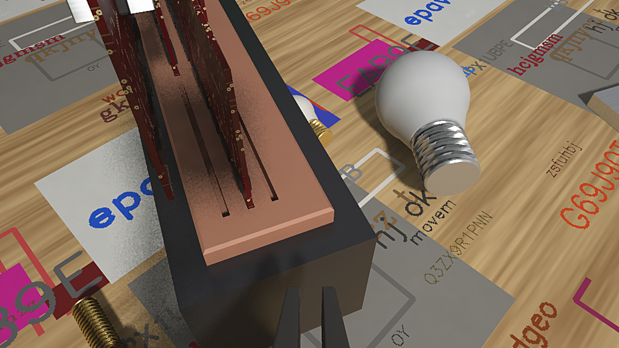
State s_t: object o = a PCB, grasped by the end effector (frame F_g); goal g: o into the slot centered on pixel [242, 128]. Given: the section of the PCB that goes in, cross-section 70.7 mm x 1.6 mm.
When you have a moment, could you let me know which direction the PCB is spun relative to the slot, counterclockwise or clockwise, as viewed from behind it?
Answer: Clockwise
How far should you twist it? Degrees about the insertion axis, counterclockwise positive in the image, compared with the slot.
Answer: +2
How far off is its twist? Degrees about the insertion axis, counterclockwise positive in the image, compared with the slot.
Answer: -2
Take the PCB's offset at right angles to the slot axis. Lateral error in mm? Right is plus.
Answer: -27.1 mm
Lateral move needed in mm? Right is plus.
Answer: 27.1 mm
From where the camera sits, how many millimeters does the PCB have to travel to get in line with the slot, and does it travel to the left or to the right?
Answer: 27.1 mm, to the right
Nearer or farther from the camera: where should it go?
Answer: farther
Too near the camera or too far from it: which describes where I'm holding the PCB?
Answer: Too near the camera.
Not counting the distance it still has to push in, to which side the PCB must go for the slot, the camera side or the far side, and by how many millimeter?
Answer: To the far side, 5.1 mm.
